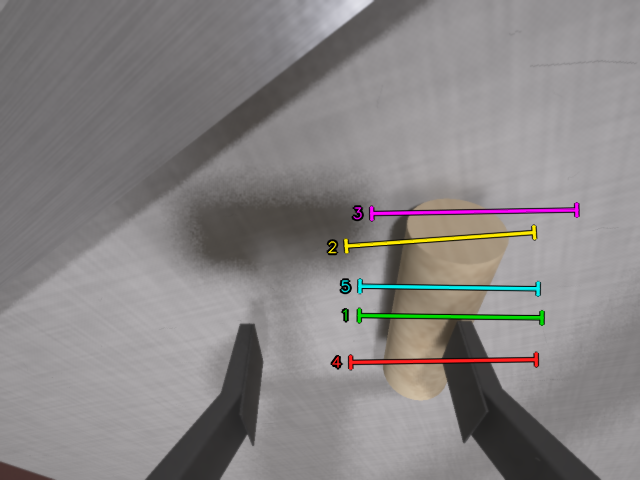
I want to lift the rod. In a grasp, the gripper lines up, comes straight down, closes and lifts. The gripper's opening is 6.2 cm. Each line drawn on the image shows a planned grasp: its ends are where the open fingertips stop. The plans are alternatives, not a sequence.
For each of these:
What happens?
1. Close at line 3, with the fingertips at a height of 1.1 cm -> It's held firmly, and lifts cleanly.
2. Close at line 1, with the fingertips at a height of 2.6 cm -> It slips out of the fingers as they lift.
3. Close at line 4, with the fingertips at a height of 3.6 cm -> The fingers miss it, and close on air.
